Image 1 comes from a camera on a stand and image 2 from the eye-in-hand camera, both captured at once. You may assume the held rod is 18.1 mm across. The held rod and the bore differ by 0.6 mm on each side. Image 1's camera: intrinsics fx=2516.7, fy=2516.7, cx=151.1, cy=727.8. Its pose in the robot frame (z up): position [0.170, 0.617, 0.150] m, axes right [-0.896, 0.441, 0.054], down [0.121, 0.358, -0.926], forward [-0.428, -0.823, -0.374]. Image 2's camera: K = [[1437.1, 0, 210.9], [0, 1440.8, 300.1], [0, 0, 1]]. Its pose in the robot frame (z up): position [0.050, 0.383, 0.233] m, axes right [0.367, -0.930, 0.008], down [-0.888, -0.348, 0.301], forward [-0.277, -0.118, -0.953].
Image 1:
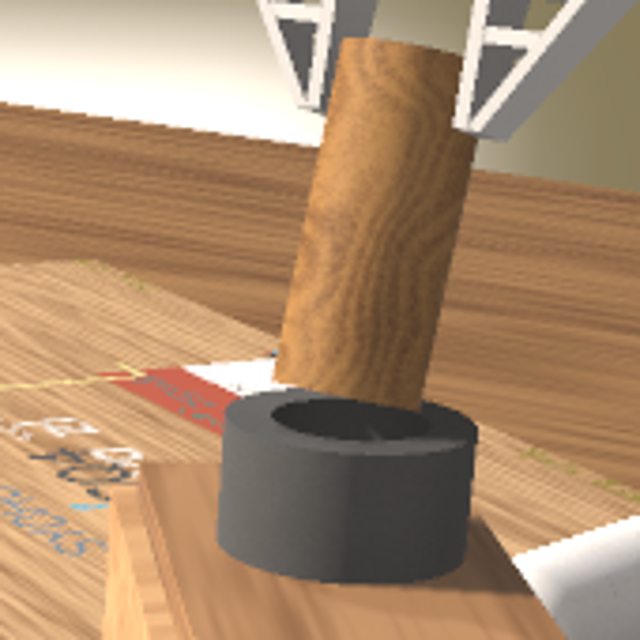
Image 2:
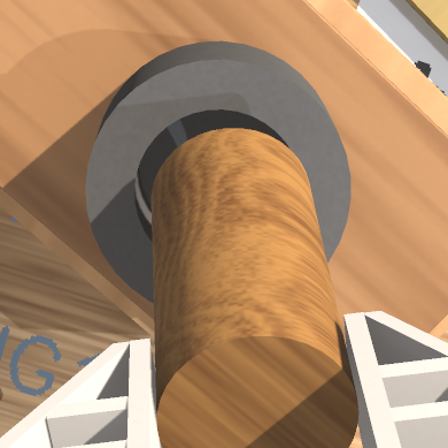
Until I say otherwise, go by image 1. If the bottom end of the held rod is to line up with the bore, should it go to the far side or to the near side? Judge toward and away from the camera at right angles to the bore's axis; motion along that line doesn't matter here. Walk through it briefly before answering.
Image 1: leading end at (345,396), bore at (351,419)
Image 2: leading end at (231,200), bore at (218,193)
Let g be the gap along the axis, d the offset away from image 1's camera, and s the offset to the right in image 1
s ≈ -1.0 mm
In image 1 it looks 2.7 mm out along the axis: 0.97 g + 0.25 d = 2.7
In image 2 it looks 0.9 mm out along the axis: 0.23 g + 0.81 d + 0.54 s = 0.9
Solving: g = 2.5 mm, d = 1.1 mm
So: Near side
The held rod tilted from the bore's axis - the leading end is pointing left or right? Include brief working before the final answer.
Leading end at (345,396)
30 mm back along its center line: (398,144)
If it were straight, that would be at (366,142)
The difference has a component of 32.3 px right
At about 8.6 px/mm, that's 32.3 / 8.6 = 3.8 mm
Its tail end leans asin(3.8 / 30) = 7° that way, so its leading end points left
So: Left
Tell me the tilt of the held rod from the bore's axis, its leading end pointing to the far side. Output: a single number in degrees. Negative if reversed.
-14
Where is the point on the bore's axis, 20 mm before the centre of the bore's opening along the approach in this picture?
(365,253)
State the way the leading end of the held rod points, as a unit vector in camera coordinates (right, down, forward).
[-0.20, 0.97, 0.15]
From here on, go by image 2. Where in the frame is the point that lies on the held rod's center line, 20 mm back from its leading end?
(242,296)
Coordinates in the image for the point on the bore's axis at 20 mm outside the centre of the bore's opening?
(220,238)
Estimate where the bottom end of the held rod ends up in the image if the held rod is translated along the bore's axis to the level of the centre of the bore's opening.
(230,195)
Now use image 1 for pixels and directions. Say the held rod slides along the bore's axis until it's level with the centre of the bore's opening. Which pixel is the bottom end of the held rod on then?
(343,416)
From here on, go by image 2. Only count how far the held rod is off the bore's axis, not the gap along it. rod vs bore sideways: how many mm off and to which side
1.4 mm, right
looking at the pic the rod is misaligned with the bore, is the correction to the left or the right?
to the left
